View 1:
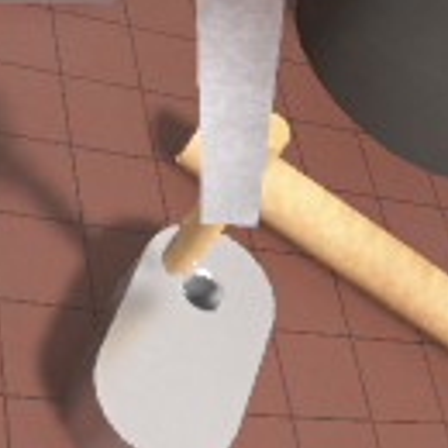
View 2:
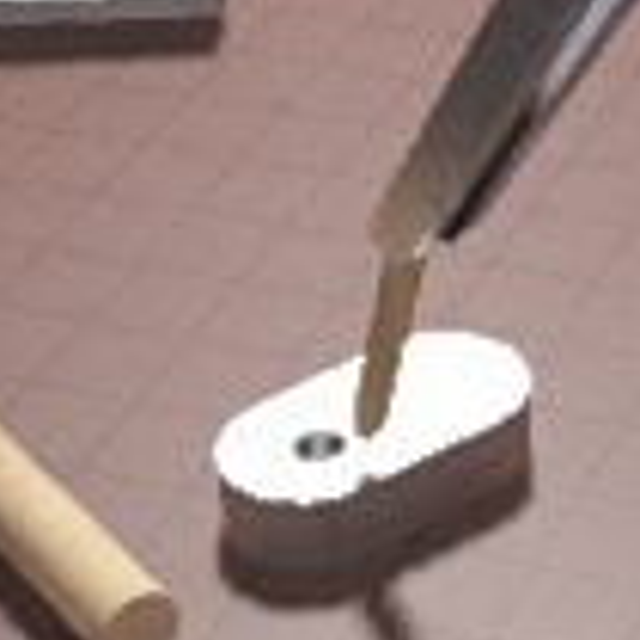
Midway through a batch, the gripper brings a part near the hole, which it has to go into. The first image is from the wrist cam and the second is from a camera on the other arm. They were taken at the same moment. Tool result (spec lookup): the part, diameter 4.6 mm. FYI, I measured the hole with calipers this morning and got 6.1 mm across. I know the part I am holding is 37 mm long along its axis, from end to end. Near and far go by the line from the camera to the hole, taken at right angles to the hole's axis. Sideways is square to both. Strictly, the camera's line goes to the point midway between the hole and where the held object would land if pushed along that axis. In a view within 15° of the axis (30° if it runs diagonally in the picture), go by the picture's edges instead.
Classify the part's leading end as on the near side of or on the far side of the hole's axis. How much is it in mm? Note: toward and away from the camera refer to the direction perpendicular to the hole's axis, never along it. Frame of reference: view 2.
Near side, 3.7 mm

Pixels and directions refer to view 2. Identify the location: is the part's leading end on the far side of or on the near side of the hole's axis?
Near side

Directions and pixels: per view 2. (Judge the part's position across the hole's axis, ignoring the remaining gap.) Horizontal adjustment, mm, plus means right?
-5.3 mm

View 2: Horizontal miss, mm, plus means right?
5.3 mm

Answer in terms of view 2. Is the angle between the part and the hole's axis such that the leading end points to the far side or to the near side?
Near side

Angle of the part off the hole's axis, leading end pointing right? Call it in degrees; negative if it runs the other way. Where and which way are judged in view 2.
-14

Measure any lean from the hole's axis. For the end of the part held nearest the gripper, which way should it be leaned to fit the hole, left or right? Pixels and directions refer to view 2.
left
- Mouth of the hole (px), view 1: [203, 290]
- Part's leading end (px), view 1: [172, 267]
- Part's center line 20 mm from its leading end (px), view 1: [220, 200]
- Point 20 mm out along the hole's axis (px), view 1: [276, 208]
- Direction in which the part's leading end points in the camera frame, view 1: [-0.19, 0.54, 0.82]
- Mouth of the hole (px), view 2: [318, 445]
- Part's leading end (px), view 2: [364, 437]
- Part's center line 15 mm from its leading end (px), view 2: [391, 322]
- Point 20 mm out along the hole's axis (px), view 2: [309, 297]
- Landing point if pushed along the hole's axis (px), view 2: [366, 459]
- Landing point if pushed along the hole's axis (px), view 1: [161, 279]
